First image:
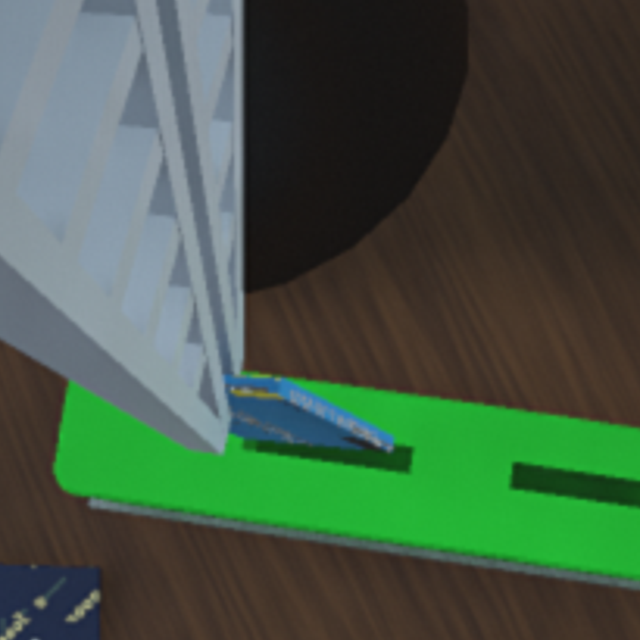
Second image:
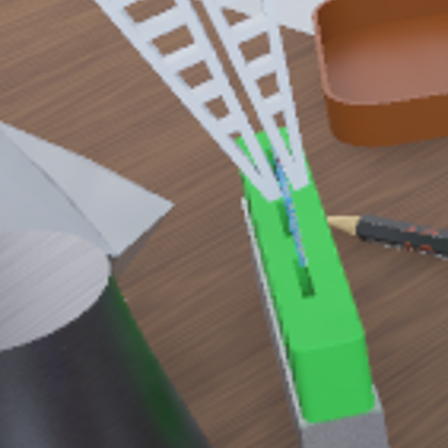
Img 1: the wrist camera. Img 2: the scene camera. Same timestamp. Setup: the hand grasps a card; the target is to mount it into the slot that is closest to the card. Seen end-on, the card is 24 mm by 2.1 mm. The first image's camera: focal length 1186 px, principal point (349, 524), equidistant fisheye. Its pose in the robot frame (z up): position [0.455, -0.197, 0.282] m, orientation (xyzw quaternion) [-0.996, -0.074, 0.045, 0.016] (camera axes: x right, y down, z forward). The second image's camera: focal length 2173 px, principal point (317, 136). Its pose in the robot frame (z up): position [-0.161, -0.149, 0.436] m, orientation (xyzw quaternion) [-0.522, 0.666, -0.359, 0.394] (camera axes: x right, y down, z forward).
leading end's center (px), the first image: (316, 437)
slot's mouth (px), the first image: (327, 448)
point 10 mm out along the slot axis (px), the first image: (319, 441)
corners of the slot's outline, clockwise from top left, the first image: (245, 423), (414, 446), (410, 474), (241, 449)
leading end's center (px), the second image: (296, 236)
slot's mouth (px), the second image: (303, 277)
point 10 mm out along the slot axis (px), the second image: (299, 249)
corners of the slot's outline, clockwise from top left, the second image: (291, 259), (304, 256), (316, 295), (303, 298)
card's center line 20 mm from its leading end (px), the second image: (286, 195)
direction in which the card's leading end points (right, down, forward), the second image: [0.14, 0.67, 0.73]
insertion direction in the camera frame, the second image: [0.15, 0.89, 0.43]
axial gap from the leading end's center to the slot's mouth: 14.6 mm
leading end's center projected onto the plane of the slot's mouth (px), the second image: (303, 277)
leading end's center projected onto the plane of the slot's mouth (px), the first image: (327, 448)
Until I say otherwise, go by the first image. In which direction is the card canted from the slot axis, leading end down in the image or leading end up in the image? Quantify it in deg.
6.4 degrees down
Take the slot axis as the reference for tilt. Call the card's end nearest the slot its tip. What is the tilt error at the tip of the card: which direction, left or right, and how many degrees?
Right, 20.5°
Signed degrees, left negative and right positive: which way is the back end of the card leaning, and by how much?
-20.5°
